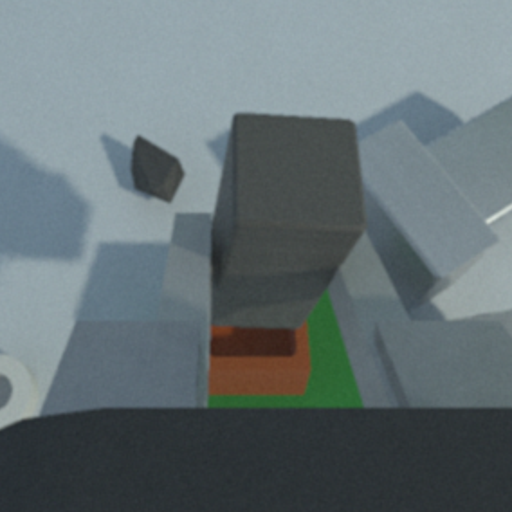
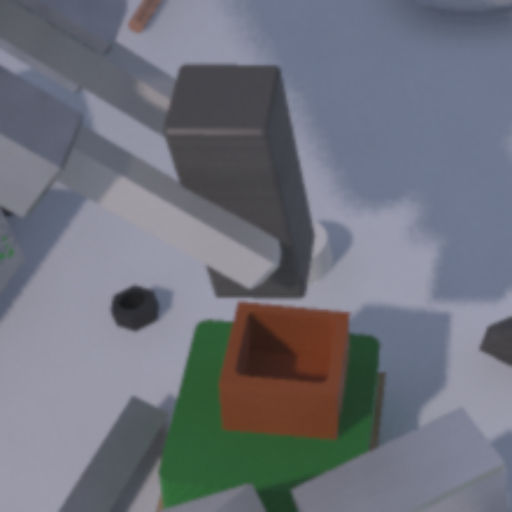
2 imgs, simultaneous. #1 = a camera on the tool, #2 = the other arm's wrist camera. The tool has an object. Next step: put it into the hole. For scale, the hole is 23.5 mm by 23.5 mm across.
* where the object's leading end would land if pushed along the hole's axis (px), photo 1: (249, 332)
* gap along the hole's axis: 27.5 mm
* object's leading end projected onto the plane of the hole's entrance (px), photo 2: (268, 343)
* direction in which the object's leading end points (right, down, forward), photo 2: [-0.01, 0.58, 0.81]
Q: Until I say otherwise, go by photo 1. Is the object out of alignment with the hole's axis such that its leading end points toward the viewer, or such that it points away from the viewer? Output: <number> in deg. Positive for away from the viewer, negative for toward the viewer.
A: 7
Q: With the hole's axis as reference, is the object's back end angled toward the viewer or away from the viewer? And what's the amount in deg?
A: toward, 7 degrees
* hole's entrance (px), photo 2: (286, 346)
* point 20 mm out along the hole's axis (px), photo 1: (254, 280)
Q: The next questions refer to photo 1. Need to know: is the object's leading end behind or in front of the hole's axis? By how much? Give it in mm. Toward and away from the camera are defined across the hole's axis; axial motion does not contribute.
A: in front, 4.7 mm
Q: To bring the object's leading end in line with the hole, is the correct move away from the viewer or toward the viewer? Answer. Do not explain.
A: away
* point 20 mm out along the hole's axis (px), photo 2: (285, 291)
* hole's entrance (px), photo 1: (251, 315)
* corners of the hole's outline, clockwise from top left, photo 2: (248, 310), (336, 319), (326, 383), (233, 375)
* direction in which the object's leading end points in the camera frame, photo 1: [-0.10, 0.51, 0.86]
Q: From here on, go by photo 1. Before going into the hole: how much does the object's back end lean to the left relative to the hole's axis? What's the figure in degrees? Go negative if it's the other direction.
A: -6
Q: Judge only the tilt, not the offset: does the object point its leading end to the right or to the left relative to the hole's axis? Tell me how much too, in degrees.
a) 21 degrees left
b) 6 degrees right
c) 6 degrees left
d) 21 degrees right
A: c
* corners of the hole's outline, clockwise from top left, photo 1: (208, 277), (291, 277), (297, 357), (207, 357)
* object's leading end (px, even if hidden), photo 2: (266, 266)
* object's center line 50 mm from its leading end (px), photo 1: (293, 178)
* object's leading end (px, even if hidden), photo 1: (253, 282)
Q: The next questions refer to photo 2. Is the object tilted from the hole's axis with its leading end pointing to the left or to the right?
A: right
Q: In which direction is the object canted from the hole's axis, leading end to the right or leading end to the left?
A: right
